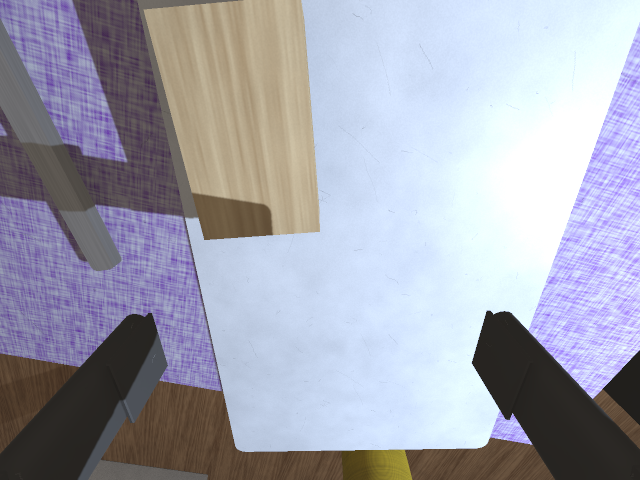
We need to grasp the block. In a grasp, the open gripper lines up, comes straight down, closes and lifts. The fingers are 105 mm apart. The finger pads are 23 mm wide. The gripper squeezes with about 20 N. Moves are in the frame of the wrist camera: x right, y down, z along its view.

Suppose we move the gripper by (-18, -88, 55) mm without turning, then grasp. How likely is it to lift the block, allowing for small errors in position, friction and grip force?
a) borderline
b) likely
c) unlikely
b
